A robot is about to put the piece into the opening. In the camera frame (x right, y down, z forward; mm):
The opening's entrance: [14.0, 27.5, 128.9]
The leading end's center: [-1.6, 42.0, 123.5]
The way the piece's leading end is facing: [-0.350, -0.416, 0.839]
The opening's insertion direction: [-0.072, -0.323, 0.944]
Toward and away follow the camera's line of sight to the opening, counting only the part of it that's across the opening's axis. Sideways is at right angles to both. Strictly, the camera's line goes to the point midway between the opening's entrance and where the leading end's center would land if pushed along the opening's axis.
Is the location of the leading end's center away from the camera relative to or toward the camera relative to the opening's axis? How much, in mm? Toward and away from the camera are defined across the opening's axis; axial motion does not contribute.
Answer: away, 8.8 mm
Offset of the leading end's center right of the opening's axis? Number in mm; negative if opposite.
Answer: -18.2
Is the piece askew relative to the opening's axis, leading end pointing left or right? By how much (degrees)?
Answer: left, 15°
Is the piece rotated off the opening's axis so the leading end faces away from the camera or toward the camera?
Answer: toward
